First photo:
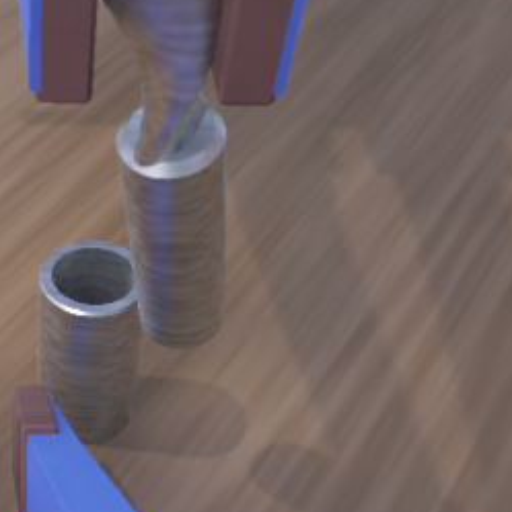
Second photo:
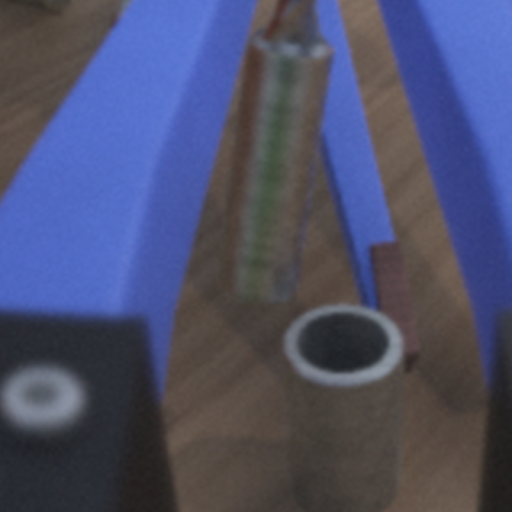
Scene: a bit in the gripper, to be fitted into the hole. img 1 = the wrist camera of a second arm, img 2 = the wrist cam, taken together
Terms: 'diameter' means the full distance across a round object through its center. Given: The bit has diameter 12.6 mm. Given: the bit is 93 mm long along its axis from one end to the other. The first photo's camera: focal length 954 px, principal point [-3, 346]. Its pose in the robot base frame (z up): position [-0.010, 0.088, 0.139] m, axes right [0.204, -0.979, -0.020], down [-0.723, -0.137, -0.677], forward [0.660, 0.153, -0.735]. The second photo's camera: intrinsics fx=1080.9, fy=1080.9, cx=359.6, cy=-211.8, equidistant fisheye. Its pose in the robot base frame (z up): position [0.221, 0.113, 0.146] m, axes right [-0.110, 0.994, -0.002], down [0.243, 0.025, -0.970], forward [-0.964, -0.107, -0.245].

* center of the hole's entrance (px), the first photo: [93, 275]
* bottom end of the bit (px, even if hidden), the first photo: [181, 317]
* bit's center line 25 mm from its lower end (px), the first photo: [175, 217]
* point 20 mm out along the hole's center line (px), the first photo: [101, 175]
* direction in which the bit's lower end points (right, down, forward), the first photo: [0.20, 0.50, 0.85]
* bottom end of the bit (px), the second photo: [254, 290]
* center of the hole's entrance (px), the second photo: [342, 342]
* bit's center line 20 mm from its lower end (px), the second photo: [271, 174]
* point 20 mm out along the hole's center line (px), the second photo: [341, 237]
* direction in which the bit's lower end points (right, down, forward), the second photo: [-0.15, 0.99, 0.02]
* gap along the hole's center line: 1.5 mm
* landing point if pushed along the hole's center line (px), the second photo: [255, 297]
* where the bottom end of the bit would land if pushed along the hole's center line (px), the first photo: [180, 324]

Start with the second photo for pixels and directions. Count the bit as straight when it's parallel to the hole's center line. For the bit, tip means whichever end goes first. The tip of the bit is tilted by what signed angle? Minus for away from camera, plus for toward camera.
+12.4°

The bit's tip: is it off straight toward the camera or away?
Toward, by 12.4°.

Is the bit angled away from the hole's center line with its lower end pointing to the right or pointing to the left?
left

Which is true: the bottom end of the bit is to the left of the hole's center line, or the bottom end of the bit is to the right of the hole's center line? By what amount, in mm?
12.7 mm left

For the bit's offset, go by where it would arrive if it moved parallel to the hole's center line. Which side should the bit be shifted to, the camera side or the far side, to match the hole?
The camera side, 10.9 mm.

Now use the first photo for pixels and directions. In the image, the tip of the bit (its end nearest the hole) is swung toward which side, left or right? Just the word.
right
